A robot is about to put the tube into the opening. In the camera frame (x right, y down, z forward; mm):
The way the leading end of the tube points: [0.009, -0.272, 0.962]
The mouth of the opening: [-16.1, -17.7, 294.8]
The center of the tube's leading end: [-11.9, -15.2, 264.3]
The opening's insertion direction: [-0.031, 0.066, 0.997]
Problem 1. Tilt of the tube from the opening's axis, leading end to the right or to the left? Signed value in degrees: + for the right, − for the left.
+2
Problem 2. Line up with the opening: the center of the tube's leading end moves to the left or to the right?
left
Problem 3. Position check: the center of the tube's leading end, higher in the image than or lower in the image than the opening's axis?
lower
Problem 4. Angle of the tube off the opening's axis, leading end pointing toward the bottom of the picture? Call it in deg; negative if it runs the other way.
-20
